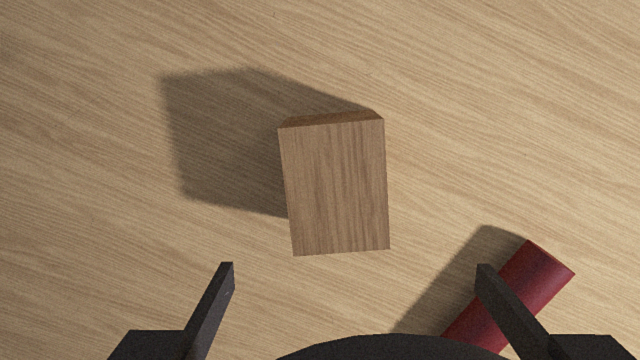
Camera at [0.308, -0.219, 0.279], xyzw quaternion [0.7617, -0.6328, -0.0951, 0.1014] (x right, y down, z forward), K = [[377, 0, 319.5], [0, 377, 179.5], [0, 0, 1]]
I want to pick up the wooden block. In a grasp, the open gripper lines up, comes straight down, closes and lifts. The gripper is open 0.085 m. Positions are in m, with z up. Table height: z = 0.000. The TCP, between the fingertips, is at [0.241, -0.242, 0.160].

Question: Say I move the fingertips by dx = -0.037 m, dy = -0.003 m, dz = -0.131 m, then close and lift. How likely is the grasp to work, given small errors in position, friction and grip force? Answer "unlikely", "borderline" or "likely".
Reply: likely

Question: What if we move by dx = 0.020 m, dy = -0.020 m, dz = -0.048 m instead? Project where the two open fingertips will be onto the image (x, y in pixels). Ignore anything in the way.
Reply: [306, 191] and [489, 192]

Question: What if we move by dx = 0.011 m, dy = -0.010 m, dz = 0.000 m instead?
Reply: [267, 250] and [512, 252]

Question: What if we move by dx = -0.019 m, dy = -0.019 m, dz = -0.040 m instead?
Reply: [288, 272] and [469, 274]

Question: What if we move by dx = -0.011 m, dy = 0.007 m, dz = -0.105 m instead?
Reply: [260, 202] and [395, 202]

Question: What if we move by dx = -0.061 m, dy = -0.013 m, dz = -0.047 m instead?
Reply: [267, 334] and [431, 336]

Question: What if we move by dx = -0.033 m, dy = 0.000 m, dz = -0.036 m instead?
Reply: [244, 296] and [424, 297]

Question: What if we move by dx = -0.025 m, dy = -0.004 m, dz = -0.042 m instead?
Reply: [256, 277] and [433, 278]

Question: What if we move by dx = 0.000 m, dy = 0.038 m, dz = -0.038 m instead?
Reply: [170, 215] and [359, 216]
